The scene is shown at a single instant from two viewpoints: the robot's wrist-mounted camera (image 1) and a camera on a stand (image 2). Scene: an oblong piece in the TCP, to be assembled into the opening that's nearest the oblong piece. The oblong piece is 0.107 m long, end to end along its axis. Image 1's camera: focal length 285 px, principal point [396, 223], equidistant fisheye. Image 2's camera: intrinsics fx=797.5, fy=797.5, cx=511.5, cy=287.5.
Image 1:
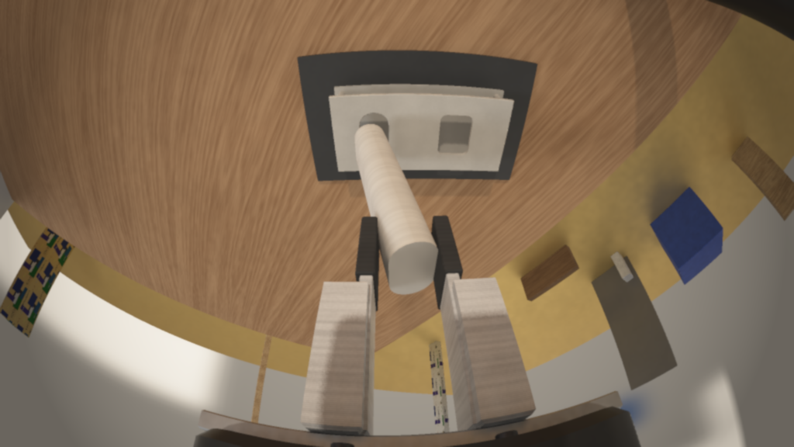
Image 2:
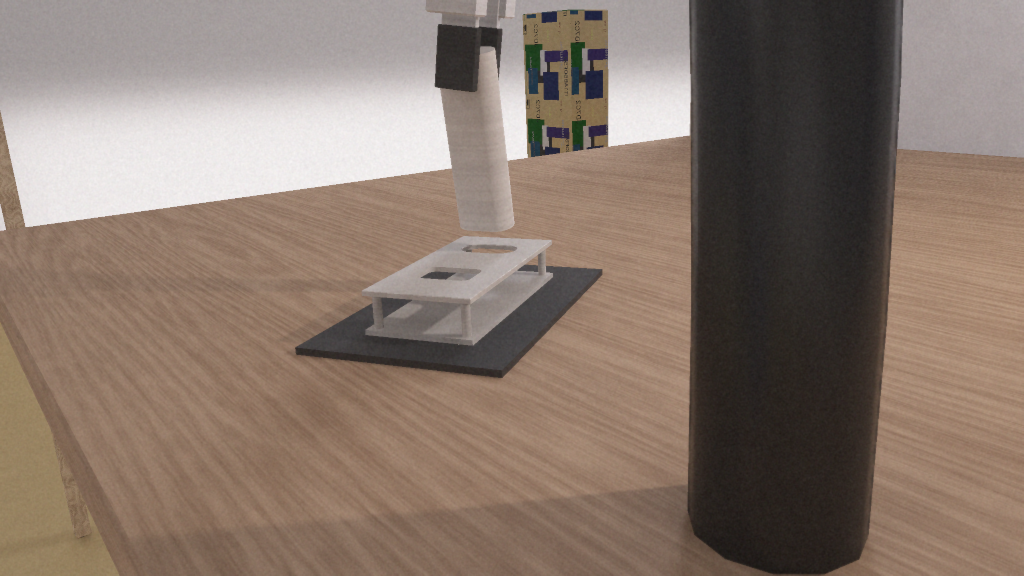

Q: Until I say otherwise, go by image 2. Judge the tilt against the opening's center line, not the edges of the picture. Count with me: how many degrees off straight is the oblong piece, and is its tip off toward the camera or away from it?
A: 11.4 degrees, away from the camera.
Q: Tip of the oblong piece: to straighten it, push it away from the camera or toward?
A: Toward
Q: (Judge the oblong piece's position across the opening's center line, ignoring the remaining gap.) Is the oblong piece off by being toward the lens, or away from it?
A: Away from the lens, 3 mm.
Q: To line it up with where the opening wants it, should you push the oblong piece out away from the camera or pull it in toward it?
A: Pull in
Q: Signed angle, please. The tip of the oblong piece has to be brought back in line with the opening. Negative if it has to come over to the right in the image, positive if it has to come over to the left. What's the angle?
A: 4.2°
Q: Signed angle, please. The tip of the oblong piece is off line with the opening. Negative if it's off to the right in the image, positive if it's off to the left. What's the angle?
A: -4.2°
